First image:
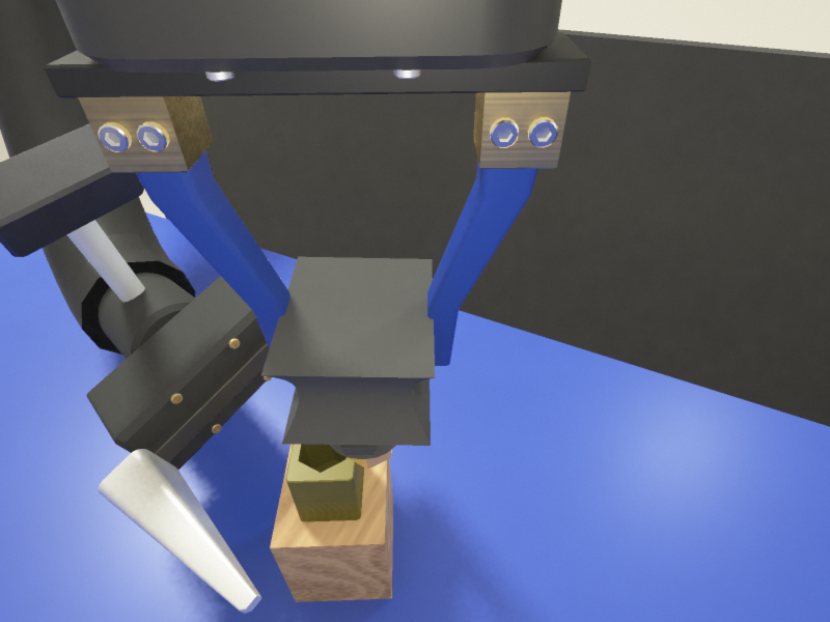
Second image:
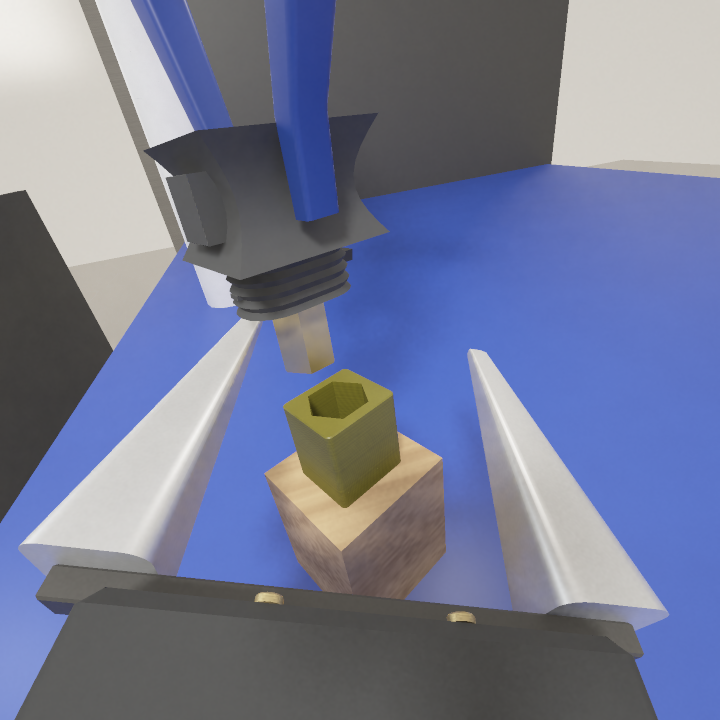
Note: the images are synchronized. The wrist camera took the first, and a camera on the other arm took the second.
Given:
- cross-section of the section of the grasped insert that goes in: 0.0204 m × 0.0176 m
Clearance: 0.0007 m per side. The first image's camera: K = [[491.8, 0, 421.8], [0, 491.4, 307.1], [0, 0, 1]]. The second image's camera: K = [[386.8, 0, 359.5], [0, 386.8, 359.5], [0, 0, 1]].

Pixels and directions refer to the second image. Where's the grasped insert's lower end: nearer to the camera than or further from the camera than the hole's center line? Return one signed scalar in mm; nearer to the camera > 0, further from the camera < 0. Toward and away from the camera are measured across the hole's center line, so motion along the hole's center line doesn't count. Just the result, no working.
-18.6
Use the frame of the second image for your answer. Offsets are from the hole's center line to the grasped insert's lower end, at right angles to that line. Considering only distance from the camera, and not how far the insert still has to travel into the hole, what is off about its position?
It is too far from the camera
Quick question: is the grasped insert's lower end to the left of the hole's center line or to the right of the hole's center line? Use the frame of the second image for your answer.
left
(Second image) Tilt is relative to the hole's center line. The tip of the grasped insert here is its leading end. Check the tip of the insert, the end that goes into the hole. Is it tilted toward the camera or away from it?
Toward the camera
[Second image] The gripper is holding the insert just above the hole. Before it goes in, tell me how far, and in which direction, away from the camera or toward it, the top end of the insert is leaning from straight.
3 degrees, away from the camera
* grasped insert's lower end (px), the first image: [369, 446]
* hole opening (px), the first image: [323, 448]
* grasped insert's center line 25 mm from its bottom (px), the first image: [366, 408]
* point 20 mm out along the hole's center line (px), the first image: [316, 418]
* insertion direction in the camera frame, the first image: [0.01, 0.76, 0.65]
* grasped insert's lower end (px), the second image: [309, 361]
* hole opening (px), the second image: [337, 398]
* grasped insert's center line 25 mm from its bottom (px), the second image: [295, 297]
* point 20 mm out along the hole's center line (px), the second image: [326, 347]
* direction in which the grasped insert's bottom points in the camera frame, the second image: [0.13, 0.87, 0.48]
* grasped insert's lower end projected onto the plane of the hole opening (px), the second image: [313, 374]
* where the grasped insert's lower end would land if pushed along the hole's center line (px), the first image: [370, 455]
